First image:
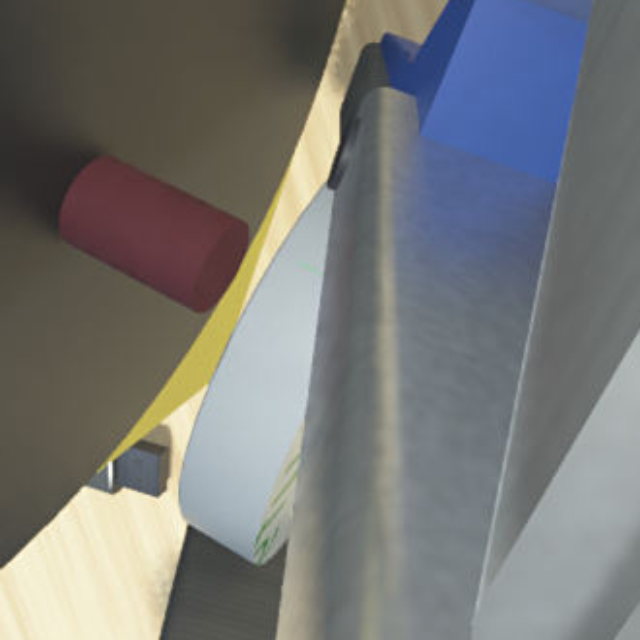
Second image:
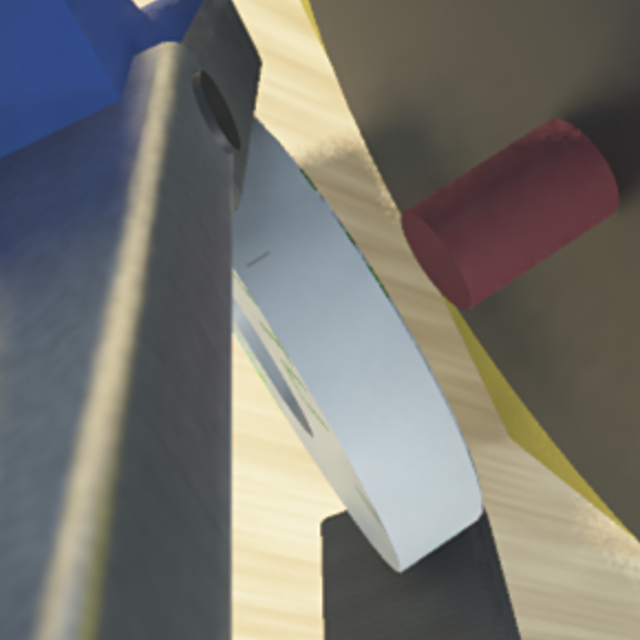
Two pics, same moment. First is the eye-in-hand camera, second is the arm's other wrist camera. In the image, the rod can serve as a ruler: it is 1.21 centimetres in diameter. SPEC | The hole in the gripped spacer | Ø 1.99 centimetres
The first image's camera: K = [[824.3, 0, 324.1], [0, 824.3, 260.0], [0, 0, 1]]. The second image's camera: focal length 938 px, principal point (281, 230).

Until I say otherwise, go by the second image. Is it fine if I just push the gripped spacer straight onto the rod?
Yes. It's lined up and straight, so guide it straight on.
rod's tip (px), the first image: (222, 267)
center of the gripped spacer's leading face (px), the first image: (300, 327)
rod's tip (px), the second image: (434, 261)
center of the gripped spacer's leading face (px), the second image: (334, 303)
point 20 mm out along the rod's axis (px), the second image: (271, 366)
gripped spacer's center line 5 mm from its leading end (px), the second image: (292, 329)
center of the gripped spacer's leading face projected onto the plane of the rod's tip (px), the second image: (427, 244)
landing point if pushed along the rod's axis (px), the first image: (216, 283)
